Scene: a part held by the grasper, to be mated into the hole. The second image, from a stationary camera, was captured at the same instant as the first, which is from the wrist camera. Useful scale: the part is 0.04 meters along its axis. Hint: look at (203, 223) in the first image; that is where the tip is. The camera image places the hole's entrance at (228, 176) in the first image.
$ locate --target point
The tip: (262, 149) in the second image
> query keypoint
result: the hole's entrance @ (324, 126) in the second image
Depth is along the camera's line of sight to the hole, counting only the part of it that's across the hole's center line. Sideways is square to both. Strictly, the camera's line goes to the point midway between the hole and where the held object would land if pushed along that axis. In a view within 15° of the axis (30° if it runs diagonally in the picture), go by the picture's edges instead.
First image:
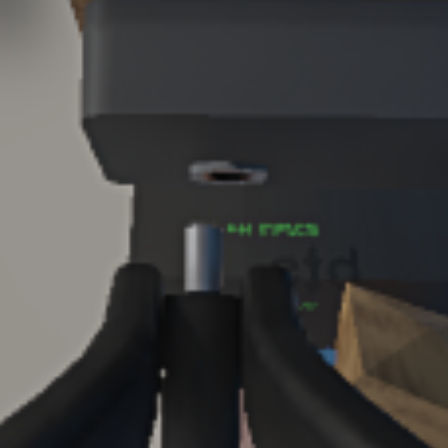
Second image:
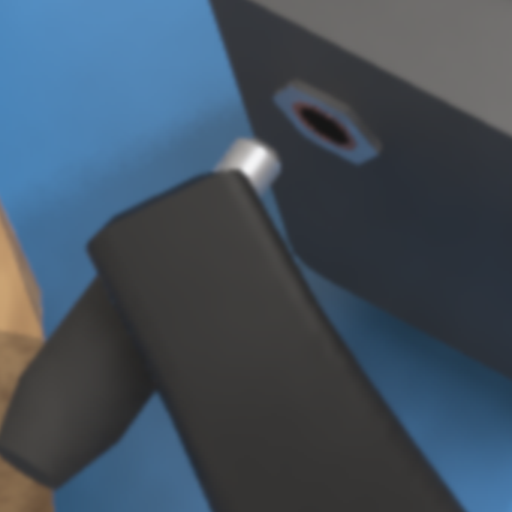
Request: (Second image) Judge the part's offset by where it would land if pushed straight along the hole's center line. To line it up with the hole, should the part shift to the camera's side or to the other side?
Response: the other side
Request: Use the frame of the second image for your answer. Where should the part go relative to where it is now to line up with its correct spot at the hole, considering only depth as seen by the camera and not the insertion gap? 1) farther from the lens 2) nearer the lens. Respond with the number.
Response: 1
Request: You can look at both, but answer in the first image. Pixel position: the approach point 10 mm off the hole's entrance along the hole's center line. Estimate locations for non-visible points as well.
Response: (227, 243)
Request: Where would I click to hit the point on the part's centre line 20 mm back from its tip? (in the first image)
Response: (201, 359)
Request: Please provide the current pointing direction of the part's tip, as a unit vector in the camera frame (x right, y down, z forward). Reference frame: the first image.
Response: [0.02, -0.98, 0.20]
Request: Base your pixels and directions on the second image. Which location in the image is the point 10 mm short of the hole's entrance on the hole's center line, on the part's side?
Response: (270, 200)
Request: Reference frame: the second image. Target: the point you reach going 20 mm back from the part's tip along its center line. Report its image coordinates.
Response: (147, 304)
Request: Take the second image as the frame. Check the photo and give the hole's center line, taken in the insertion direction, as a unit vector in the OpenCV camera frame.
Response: [0.48, -0.77, 0.42]
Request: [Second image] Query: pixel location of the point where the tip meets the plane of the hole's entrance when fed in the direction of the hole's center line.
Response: (300, 99)
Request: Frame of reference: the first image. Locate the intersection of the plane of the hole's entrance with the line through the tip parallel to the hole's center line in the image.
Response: (203, 179)
